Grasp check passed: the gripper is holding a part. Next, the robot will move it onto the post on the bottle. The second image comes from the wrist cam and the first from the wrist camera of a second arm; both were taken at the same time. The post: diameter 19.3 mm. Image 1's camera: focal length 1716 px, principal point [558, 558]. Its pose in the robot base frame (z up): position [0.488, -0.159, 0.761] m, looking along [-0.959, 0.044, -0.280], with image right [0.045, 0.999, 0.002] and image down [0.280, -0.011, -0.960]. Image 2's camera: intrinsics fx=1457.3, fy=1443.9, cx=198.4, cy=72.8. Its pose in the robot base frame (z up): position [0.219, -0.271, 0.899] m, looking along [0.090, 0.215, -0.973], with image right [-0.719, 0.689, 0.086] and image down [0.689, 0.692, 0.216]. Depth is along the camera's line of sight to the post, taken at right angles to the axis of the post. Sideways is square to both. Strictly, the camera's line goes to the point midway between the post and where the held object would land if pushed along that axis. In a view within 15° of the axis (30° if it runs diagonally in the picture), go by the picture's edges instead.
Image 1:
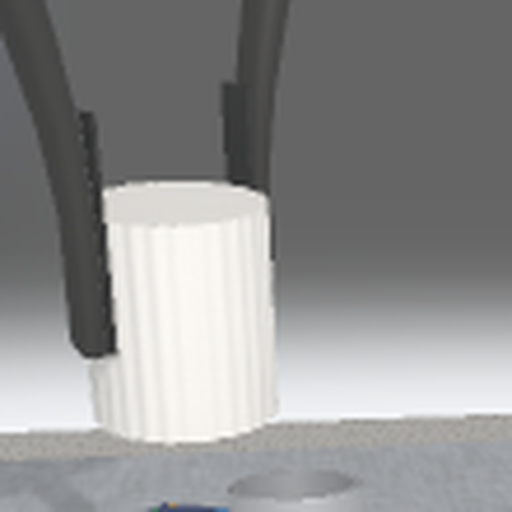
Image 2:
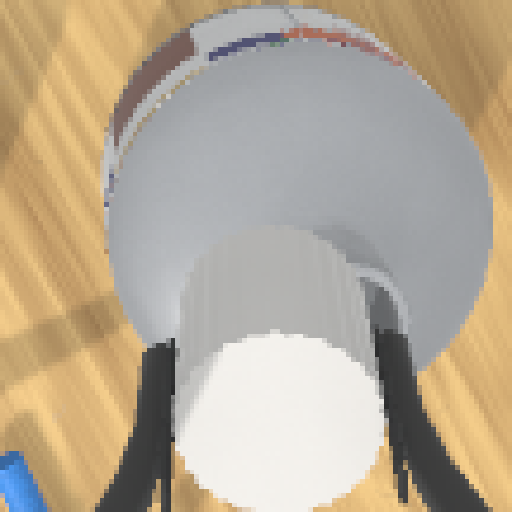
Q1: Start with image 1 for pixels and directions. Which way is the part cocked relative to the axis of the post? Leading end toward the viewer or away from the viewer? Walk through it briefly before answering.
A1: If it were straight, the part would be seen about 79° from end-on
It's seen about 70° from end-on
Its tail end leans 79 - 70 = 9° toward the viewer, so its leading end points away from the viewer
Answer: Away
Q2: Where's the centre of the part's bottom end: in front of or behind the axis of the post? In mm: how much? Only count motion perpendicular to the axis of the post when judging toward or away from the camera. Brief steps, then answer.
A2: Image 1: leading end at [186, 410], post at [297, 483]
Image 2: leading end at [272, 307], post at [346, 326]
Let g be the gap along the axis, d the offset away from image 1's camera, and s the offset to the right in image 1
s ≈ -14.8 mm
In image 1 it looks 10.7 mm out along the axis: 0.97 g + 0.24 d + 0.01 s = 10.7
In image 2 it looks -8.0 mm across the axis (right is positive): 0.89 d + 0.45 s = -8.0
Solving: g = 11.6 mm, d = -1.5 mm
Answer: In front, 1.5 mm
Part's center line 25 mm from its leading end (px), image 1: [173, 233]
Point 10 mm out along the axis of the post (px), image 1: [294, 414]
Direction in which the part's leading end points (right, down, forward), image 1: [-0.02, 0.90, 0.43]
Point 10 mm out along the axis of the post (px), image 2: [359, 353]
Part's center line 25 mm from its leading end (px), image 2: [278, 407]
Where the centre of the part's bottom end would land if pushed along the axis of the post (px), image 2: [261, 278]
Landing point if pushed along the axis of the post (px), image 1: [191, 490]
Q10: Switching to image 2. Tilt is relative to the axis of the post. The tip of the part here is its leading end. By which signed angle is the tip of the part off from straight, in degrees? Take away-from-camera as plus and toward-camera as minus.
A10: -4°
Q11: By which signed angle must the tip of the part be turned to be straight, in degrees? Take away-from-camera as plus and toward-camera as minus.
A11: +4°
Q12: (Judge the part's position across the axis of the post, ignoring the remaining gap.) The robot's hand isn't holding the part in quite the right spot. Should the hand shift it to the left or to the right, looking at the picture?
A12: It should shift it to the right.
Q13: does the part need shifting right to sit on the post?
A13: yes
